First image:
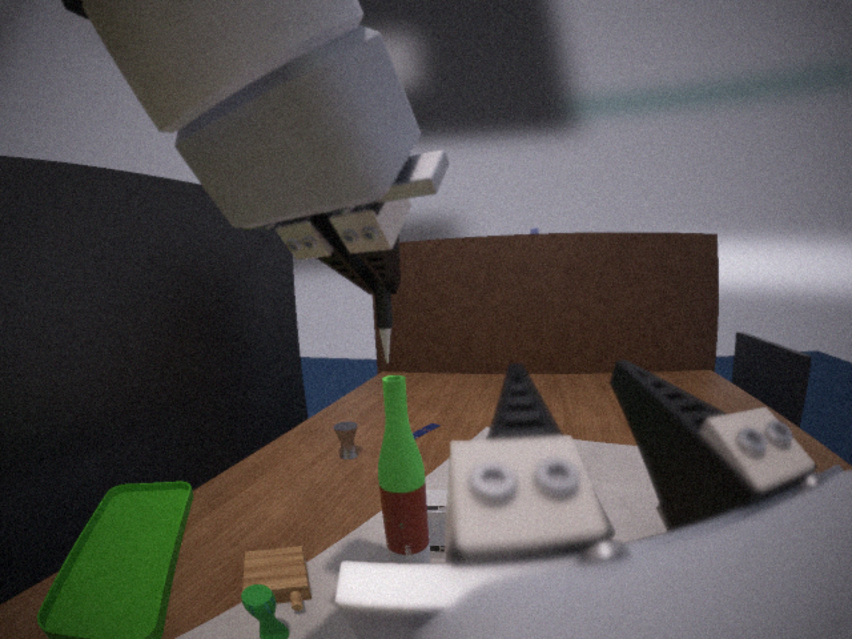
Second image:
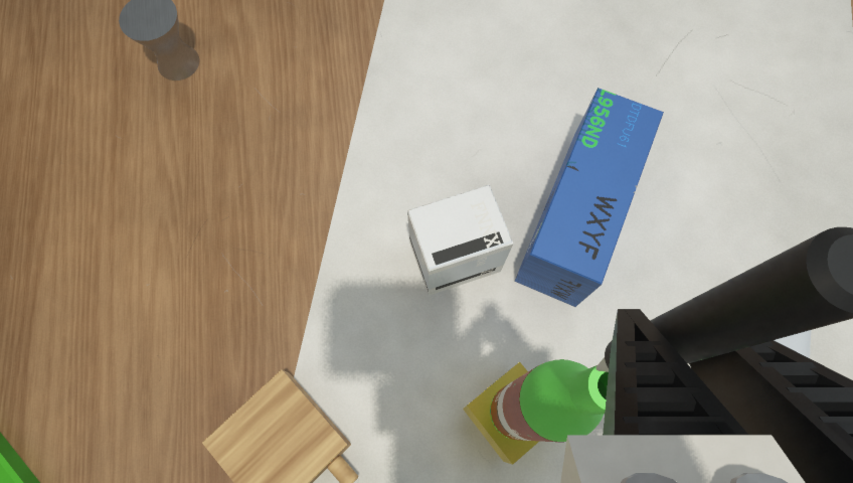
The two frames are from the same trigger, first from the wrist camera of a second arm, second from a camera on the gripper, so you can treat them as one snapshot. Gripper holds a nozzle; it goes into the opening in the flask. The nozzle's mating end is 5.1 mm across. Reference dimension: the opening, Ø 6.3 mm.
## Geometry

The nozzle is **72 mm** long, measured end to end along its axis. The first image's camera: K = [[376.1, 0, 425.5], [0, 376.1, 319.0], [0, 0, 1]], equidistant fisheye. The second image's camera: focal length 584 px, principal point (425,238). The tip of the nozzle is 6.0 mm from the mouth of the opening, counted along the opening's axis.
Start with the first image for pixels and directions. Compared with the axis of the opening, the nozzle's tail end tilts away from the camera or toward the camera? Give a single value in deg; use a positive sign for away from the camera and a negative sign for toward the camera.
0
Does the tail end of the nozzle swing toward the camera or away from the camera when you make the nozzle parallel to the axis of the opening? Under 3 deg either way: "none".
none
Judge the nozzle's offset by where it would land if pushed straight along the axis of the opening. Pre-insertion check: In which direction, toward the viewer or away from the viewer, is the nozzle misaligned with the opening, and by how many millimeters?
Away from the viewer, 5 mm
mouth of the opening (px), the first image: (393,378)
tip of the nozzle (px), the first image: (387,362)
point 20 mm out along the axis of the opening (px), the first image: (390,332)
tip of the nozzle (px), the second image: (598,368)
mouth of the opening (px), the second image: (613,386)
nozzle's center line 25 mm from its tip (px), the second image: (644,350)
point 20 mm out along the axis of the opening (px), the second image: (648,377)
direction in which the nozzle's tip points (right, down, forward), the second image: [0.00, 0.32, 0.95]
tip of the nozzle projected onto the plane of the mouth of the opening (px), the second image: (590,371)
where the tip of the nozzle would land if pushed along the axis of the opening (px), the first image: (388,375)
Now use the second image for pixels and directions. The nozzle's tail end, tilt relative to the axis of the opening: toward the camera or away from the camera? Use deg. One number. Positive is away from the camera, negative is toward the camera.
0
